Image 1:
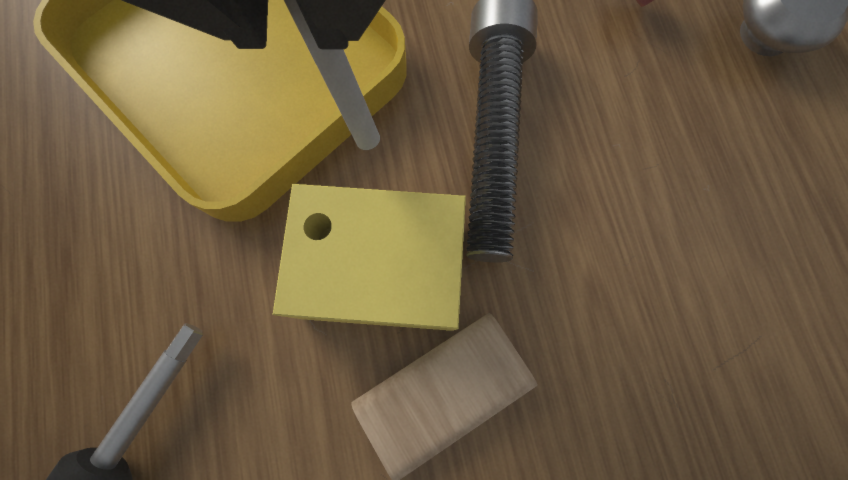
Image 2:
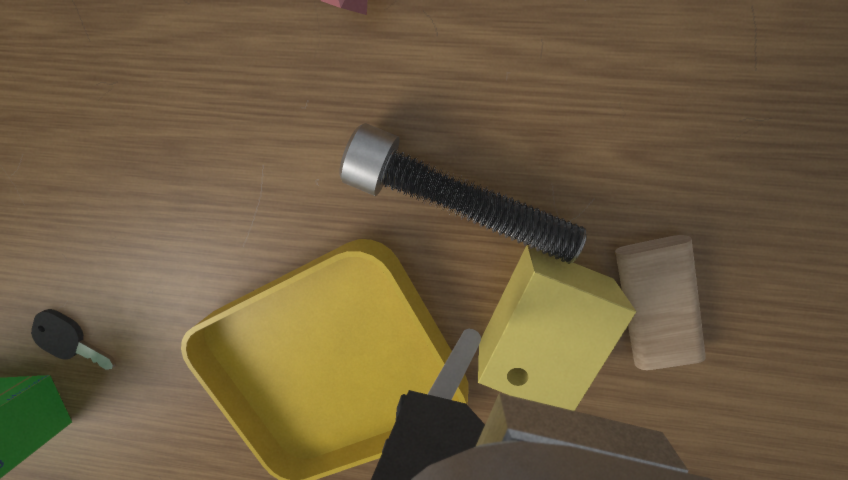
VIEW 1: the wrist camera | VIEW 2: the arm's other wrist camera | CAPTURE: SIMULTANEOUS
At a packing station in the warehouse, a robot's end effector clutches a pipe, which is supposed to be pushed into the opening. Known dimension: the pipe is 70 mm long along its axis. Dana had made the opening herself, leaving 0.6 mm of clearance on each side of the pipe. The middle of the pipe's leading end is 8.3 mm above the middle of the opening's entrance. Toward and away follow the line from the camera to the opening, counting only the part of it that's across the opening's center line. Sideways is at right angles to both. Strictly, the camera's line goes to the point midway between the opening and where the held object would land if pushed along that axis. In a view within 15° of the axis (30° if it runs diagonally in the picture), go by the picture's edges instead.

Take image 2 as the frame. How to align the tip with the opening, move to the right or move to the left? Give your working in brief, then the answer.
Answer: Tip at (471, 337), opening at (517, 376)
Gap along the axis ≈ 8.3 mm
Pushed straight in, it lands at (472, 325)
Its miss has a component of 43.4 px to the left
Scale that way ≈ 2.61 px/mm
Offset = 43.4 / 2.61 = 16.6 mm
Final answer: right
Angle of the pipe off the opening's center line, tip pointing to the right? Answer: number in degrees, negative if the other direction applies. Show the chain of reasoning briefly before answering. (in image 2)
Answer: Tip at (471, 337)
20 mm back along its center line: (452, 372)
If it were straight, that would be at (469, 369)
The difference has a component of 17.3 px to the left
At about 3.09 px/mm, that's 17.3 / 3.09 = 5.6 mm
Its back end leans asin(5.6 / 20) = 16° that way, so its tip points to the right
Final answer: 16
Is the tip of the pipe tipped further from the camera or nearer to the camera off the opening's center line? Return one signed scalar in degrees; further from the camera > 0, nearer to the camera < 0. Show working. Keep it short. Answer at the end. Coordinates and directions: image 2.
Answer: Tip at (471, 337)
20 mm back along its center line: (452, 372)
If it were straight, that would be at (469, 369)
The difference has a component of 4.6 px further from the camera
At about 2.65 px/mm, that's 4.6 / 2.65 = 1.7 mm
Its back end leans asin(1.7 / 20) = 5° that way, so its tip points nearer to the camera
Final answer: -5
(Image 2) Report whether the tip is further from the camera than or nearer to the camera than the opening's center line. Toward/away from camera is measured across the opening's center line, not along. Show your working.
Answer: Image 2: tip at (471, 337), opening at (517, 376)
Image 1: tip at (368, 140), opening at (317, 226)
Let g be the gap along the axis, d the offset away from image 2's camera, and s the offset to the right in image 2
s ≈ -16.6 mm
In image 2 it looks -14.6 mm out along the axis: 0.58 g + 0.81 d + 0.06 s = -14.6
In image 1 it looks 27.5 mm across the axis (right is positive): -0.91 d - 0.41 s = 27.5
Solving: g = 8.3 mm, d = -22.7 mm
Final answer: nearer
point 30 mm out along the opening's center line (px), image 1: (285, 193)
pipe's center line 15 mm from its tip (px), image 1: (350, 102)
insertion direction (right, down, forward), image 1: [0.00, 0.22, 0.98]
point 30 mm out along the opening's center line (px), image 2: (523, 433)
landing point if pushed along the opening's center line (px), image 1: (371, 152)
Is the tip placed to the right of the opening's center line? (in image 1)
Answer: yes
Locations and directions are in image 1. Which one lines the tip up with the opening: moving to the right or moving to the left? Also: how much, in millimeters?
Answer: 24.9 mm left
